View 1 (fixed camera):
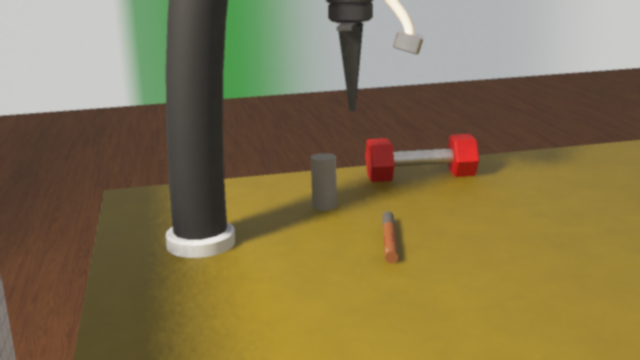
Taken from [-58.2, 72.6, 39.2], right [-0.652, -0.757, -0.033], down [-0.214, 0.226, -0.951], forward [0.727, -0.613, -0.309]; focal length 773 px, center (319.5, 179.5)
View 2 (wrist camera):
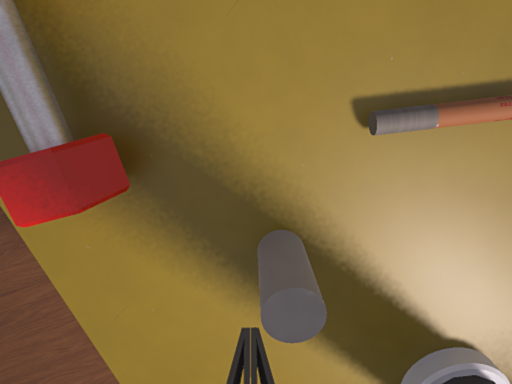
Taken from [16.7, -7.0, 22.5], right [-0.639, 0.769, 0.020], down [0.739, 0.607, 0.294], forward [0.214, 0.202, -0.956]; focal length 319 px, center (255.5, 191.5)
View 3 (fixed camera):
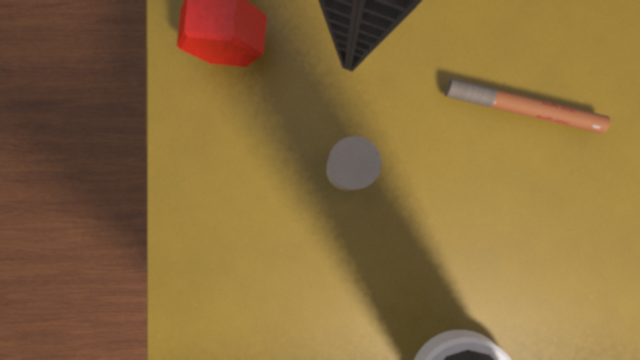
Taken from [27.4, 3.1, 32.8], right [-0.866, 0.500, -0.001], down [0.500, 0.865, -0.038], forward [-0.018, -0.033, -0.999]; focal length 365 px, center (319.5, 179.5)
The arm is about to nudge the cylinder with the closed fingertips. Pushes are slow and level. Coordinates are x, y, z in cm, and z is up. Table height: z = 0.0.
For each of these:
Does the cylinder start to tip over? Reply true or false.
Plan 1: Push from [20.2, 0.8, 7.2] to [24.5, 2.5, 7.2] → true
